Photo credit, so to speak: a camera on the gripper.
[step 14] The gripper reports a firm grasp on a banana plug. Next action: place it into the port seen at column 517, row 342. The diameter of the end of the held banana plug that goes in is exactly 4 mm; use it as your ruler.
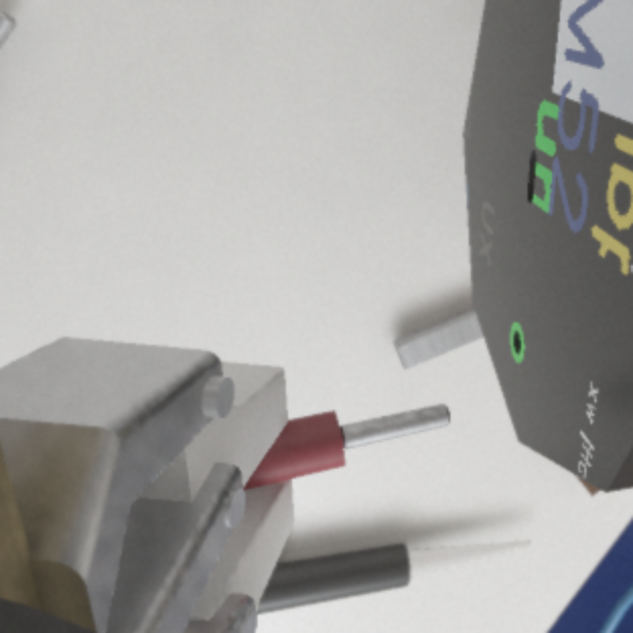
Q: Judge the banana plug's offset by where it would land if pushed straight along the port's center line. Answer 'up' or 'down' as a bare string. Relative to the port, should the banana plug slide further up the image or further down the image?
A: up

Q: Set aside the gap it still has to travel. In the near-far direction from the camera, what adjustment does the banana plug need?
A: Move it farther from the camera.

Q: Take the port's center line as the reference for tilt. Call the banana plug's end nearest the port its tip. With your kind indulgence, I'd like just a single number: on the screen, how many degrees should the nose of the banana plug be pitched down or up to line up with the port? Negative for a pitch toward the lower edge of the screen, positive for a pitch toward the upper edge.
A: -5°

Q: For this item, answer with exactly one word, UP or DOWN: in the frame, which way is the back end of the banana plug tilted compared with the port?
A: DOWN
